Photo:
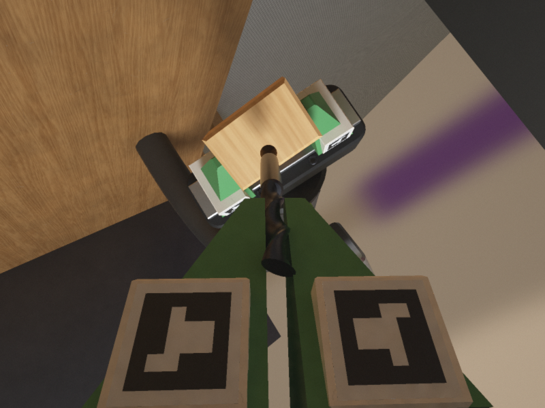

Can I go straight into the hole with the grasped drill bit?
Yes. It's lined up and straight, so slide it straight in.
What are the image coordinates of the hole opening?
(268, 153)
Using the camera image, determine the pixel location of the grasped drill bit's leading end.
(269, 161)
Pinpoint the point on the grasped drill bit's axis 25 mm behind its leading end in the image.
(271, 184)
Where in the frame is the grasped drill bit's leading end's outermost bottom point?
(269, 168)
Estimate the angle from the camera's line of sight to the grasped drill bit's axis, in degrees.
15
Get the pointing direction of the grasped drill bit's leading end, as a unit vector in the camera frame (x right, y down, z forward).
[-0.04, -0.39, 0.92]
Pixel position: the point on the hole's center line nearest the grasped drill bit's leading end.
(269, 161)
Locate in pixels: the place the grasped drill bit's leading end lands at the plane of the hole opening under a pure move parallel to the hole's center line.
(268, 153)
